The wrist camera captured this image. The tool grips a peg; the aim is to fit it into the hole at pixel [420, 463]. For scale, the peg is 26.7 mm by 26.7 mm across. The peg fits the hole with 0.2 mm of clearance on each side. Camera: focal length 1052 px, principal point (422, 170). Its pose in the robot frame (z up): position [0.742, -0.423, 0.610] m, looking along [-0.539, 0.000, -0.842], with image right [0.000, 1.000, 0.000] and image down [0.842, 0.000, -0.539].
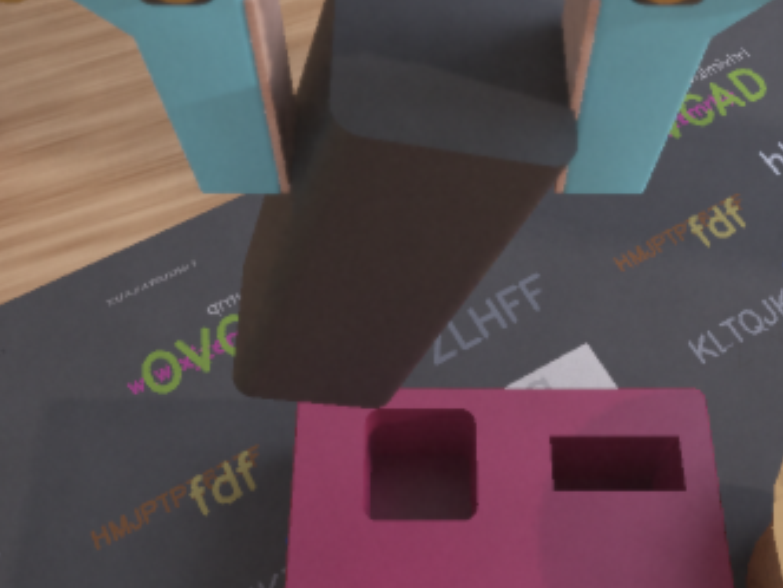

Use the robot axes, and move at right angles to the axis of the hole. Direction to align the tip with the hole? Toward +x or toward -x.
-x

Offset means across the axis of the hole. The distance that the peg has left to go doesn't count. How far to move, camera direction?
1.0 mm away from the camera.

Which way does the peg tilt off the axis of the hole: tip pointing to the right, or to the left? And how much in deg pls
15.5° left

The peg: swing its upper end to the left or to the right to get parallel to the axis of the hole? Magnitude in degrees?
15.5° left

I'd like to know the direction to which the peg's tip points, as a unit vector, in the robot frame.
[-0.02, -0.27, -0.96]

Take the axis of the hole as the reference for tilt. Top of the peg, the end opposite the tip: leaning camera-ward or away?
Camera-ward

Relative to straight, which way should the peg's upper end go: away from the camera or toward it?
Its upper end should go away from the camera.

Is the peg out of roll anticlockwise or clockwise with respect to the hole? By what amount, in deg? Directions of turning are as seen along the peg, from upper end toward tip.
0.0°

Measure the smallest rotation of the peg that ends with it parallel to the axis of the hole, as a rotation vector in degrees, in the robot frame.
[16, -1, 0]

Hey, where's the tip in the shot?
(317, 326)

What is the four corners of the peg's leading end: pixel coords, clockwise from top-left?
(245, 245), (395, 265), (393, 411), (230, 395)

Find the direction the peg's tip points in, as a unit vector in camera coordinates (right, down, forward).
[-0.27, 0.51, 0.82]

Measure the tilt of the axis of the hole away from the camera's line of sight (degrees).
17.0

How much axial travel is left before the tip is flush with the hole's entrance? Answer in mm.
85.3 mm

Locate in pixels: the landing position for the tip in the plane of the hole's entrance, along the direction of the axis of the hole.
(347, 475)
